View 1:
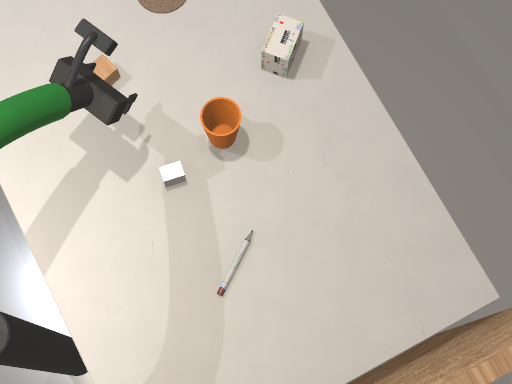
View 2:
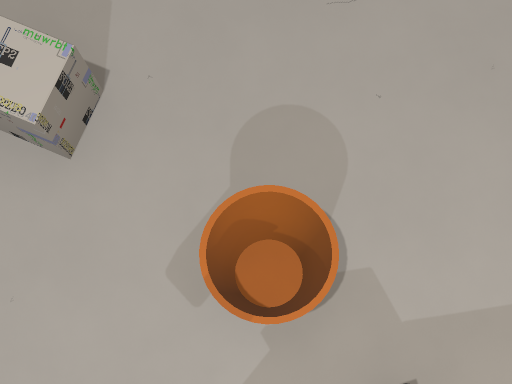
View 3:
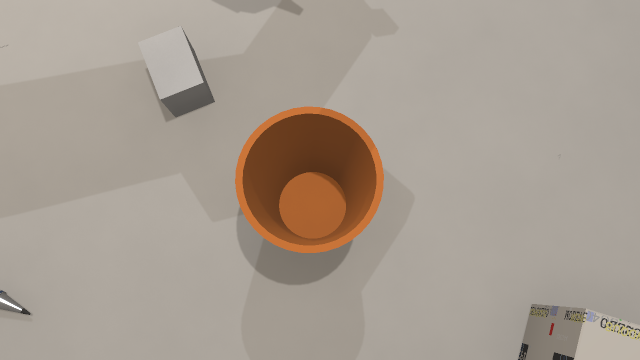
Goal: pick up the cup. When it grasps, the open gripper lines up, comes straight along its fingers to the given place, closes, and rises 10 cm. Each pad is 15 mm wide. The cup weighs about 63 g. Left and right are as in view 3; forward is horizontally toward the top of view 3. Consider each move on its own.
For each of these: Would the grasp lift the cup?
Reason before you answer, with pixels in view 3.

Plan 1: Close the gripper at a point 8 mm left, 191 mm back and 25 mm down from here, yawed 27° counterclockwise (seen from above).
Open fingertips: (344, 301) and (365, 109)
Their height above the table: 128 mm
Way in: clear.
Between the pads: nothing. They close 27 mm short of it.
Answer: No.

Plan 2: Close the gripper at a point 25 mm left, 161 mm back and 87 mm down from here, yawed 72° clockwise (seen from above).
Open fingertips: (242, 142) and (392, 182)
Their height above the table: 66 mm
Way in: clear.
The fingers overlap it by 40 mm from their tips.
Width at the pads: 59 mm
Once gripped, the pads press on it about 20° from head-on.
Weight: about 63 g
Center of mass: (311, 194)
The pads can hold that.
Answer: Yes.
